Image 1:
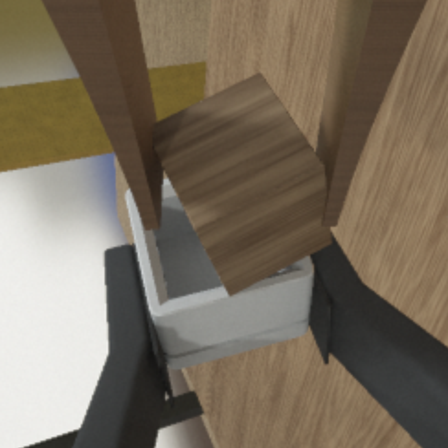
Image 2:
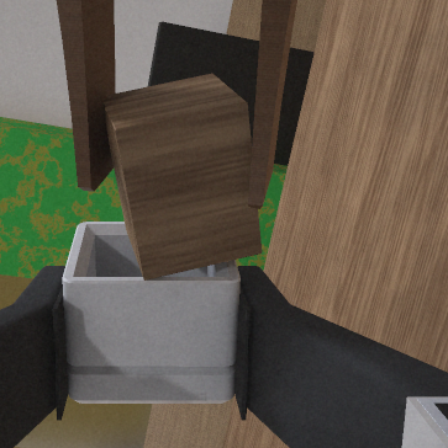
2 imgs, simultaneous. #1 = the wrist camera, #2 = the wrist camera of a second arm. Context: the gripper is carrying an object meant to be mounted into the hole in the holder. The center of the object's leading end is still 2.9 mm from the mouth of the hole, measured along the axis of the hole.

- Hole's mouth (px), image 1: [215, 228]
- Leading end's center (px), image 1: [255, 226]
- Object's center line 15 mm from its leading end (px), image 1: [243, 189]
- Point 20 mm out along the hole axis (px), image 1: [208, 167]
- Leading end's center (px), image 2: [190, 241]
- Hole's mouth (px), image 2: [151, 248]
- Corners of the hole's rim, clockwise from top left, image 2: [94, 227], [208, 227], [218, 272], [84, 272]
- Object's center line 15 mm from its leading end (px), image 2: [179, 173]
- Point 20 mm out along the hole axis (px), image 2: [151, 154]
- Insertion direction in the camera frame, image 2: [0.00, 0.92, 0.39]
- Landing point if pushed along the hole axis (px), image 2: [189, 254]
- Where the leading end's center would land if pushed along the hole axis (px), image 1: [255, 233]
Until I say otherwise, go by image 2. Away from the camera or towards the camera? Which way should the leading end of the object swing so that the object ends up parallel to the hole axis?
Towards
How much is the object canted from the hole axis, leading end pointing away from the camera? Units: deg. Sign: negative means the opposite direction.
6
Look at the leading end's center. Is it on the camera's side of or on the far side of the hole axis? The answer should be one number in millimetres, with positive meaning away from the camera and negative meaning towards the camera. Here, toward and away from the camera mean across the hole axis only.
-3.5
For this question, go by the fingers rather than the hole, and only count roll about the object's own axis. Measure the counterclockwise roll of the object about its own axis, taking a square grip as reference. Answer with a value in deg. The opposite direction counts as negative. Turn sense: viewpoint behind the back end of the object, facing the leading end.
25
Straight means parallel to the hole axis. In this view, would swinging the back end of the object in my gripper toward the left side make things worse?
Yes
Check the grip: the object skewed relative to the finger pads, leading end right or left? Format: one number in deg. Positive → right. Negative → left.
9
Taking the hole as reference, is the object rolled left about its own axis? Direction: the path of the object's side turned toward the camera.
No
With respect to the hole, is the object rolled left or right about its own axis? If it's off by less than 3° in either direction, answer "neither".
Right
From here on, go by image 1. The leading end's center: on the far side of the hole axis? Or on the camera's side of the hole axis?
Camera's side
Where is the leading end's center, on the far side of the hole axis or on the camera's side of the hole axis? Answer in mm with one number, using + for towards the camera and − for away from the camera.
2.1
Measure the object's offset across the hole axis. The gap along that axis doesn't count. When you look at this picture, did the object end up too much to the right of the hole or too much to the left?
right
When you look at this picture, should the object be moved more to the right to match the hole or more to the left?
left
